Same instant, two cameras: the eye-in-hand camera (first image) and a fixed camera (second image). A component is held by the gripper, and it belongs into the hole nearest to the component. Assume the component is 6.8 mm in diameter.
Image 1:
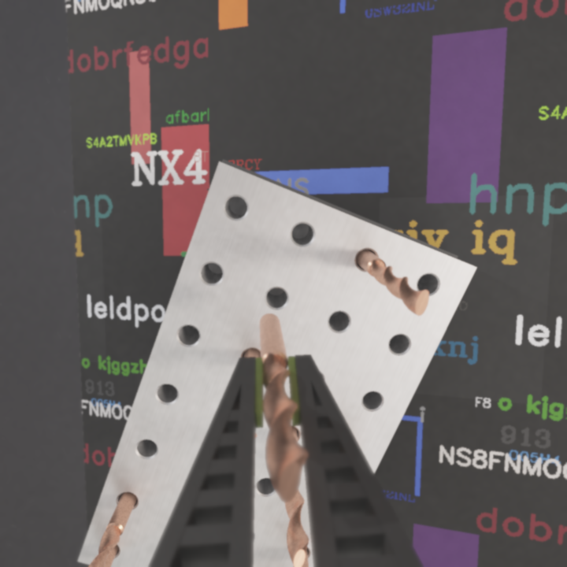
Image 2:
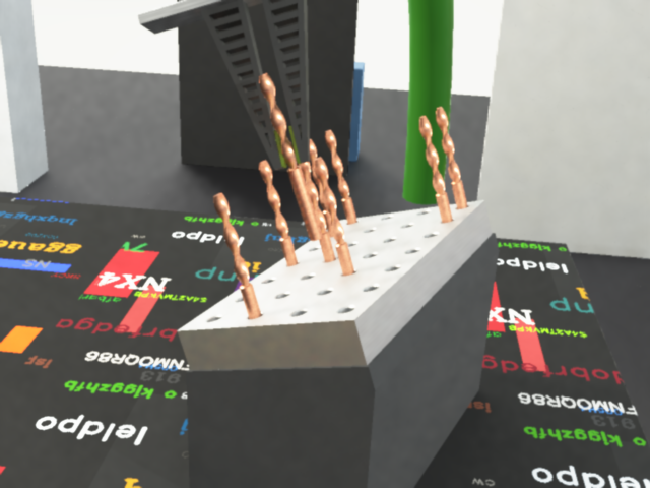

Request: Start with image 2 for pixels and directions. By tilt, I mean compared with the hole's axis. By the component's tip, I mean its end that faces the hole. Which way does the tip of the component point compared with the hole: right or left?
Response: Right
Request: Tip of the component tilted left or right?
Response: Right
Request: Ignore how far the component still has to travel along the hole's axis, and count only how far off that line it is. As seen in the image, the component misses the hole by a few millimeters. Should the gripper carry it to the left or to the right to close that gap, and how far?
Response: To the left, 3.1 mm
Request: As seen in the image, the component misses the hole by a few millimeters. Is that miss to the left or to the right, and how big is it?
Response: To the right, 3.1 mm
